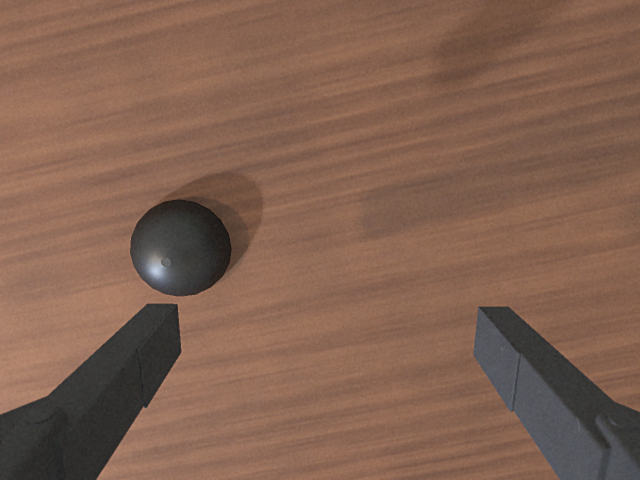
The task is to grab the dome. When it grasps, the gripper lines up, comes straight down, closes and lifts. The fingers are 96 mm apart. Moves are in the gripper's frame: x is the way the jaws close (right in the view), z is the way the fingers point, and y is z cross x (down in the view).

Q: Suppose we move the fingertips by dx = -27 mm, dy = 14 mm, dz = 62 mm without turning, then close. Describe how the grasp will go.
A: A finger hits the dome on the way in.

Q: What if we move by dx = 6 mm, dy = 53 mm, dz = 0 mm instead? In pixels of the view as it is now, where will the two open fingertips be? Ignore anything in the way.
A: (206, 463) and (477, 466)

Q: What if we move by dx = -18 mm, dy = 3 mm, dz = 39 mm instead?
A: (166, 291) and (398, 293)

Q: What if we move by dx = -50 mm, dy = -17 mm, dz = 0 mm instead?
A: (18, 277) and (322, 280)

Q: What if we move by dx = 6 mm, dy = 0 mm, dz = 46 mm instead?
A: (227, 280) and (452, 282)

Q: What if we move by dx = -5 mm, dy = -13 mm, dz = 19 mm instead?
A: (178, 270) and (446, 272)

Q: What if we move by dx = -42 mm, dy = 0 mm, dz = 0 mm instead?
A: (51, 327) and (346, 329)

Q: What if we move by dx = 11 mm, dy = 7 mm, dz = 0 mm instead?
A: (213, 346) and (506, 349)
